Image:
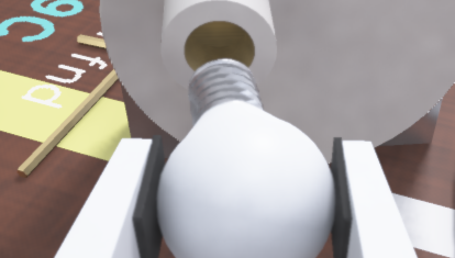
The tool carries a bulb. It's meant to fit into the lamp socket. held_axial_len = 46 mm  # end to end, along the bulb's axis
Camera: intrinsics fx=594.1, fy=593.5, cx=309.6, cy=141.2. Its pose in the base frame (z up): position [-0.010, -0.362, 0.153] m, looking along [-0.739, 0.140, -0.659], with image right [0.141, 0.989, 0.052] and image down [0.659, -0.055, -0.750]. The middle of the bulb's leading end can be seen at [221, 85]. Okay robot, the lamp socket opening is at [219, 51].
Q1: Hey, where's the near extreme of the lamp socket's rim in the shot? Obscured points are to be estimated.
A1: [218, 20]

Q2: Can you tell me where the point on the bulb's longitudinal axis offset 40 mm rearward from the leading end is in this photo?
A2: [256, 242]

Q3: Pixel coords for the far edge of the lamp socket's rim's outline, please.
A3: [221, 80]

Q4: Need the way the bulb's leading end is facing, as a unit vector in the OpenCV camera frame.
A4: [-0.24, -0.68, 0.69]

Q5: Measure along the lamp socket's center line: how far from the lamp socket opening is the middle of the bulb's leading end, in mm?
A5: 12.4 mm

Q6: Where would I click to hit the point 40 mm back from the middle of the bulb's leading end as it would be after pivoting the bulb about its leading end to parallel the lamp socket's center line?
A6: [229, 239]

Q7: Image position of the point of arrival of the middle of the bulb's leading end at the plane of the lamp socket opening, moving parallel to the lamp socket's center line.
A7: [219, 52]

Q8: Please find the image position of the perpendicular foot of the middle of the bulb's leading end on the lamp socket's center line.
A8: [221, 85]

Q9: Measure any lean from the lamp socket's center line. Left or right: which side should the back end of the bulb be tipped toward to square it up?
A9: Left

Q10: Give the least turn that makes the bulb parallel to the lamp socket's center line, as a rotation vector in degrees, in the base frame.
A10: [0, -2, -6]

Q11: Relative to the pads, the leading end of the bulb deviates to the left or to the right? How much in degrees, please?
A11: left, 12°

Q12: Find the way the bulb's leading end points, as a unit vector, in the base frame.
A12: [-0.99, -0.10, 0.04]

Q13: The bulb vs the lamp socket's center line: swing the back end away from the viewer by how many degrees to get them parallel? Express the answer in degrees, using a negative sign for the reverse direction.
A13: -2

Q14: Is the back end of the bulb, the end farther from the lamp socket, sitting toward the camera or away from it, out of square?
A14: Away from it
